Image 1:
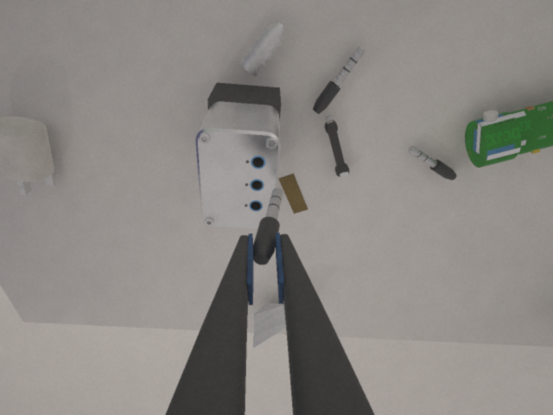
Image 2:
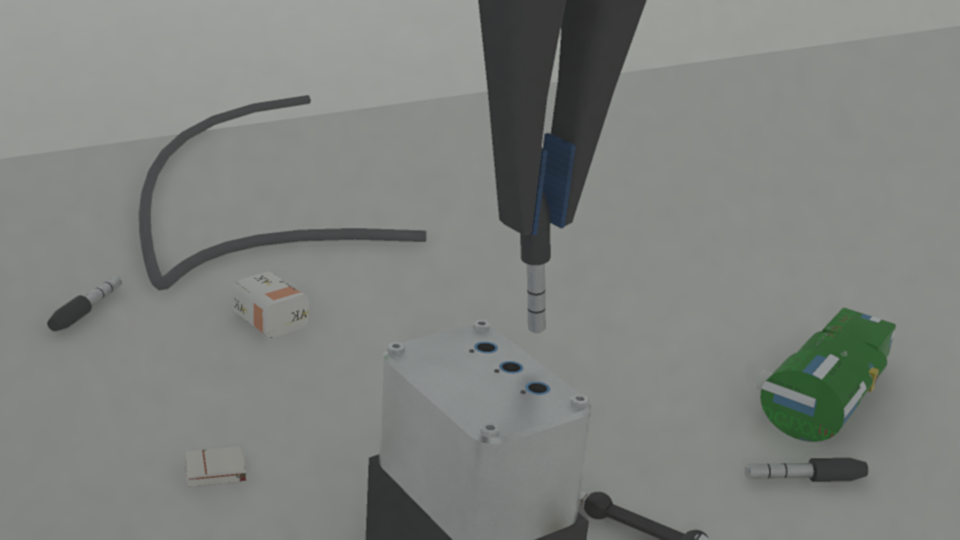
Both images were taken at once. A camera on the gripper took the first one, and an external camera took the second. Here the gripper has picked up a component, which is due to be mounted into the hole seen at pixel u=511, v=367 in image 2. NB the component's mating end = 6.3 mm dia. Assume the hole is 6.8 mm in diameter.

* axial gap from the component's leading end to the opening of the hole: 10.3 mm
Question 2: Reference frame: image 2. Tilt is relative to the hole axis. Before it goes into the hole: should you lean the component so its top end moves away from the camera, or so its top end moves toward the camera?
away
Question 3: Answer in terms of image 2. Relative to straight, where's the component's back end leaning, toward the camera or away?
It's leaning toward the camera.
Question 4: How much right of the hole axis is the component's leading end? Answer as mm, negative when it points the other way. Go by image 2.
7.6
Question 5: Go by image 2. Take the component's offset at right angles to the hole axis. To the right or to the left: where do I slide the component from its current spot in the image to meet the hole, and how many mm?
To the left, 7.6 mm
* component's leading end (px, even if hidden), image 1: (277, 191)
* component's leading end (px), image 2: (536, 329)
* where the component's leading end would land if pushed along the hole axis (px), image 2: (534, 355)
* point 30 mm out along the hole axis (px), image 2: (518, 291)
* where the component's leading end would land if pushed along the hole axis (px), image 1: (277, 182)
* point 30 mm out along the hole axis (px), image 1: (254, 215)
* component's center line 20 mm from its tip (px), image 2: (536, 282)
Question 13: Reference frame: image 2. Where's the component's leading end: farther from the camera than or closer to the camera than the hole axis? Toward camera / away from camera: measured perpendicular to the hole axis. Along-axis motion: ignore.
farther
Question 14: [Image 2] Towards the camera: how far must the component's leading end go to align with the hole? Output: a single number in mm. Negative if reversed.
10.2
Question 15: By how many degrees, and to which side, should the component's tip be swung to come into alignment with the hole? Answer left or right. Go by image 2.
5.7 degrees, left
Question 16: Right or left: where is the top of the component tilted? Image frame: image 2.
left
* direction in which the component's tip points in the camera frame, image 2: [0.04, 0.84, 0.54]
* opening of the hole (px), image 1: (257, 185)
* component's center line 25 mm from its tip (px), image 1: (271, 218)
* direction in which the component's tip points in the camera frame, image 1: [0.14, -0.60, 0.79]
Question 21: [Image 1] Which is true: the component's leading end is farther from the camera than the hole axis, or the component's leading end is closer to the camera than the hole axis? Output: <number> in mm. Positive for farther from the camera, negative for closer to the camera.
-2.6
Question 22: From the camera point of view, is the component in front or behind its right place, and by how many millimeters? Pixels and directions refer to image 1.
In front, 2.6 mm
